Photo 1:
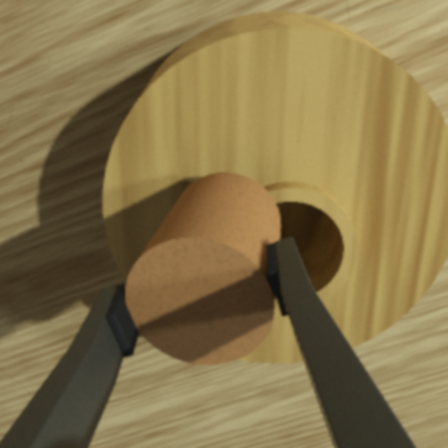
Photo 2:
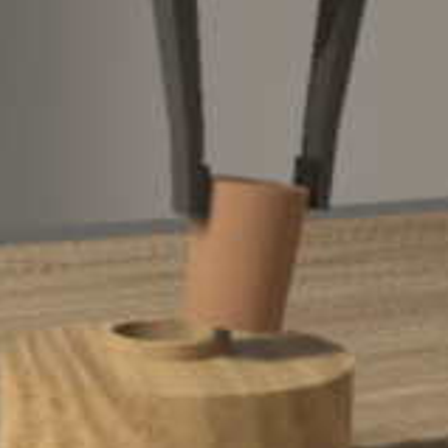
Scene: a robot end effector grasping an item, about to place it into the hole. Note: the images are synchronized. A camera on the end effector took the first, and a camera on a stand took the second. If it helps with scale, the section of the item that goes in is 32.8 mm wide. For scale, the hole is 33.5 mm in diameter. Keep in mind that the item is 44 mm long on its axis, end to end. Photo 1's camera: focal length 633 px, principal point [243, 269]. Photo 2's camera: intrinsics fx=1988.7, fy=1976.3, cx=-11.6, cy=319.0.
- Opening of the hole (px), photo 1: [289, 252]
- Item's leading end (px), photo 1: [227, 222]
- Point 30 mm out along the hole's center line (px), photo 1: [297, 302]
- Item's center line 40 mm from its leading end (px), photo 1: [202, 295]
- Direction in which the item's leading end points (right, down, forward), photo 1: [0.13, -0.50, 0.86]
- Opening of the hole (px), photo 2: [164, 330]
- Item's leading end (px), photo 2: [231, 323]
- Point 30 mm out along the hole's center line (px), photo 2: [166, 236]
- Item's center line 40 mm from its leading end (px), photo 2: [250, 195]
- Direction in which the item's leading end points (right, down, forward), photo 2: [-0.13, 0.98, 0.15]
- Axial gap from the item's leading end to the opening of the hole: 4.6 mm
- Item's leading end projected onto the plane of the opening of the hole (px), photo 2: [230, 337]
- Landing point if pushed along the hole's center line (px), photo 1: [227, 216]
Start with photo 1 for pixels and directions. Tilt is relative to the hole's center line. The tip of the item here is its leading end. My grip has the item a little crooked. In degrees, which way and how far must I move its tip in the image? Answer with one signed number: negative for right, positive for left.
7.9°
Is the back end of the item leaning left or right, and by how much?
Left, 7.9°
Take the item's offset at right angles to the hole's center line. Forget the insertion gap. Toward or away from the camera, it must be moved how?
Away from the camera
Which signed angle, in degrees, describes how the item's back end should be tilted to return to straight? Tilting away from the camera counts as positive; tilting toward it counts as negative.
-2.0°
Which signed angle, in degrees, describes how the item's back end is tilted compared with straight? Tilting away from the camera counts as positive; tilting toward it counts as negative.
+2.0°
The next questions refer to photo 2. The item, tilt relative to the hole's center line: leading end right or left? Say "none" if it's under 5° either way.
Left
